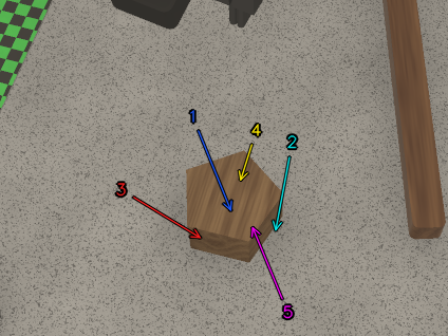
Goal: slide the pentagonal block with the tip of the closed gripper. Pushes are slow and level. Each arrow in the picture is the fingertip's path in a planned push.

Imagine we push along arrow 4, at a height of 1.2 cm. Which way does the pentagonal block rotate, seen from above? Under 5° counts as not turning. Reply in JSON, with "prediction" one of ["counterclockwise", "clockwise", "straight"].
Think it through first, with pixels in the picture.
The push goes from [251, 144] to [240, 179].
In the picture, it goes mostly down.
The center of mass is at [230, 207]. Projected to the push's height, it's at [231, 211].
The push's line passes through the center of mass.
Pushing down, through the center of mass, slides it with almost no turn.
Answer: {"prediction": "straight"}
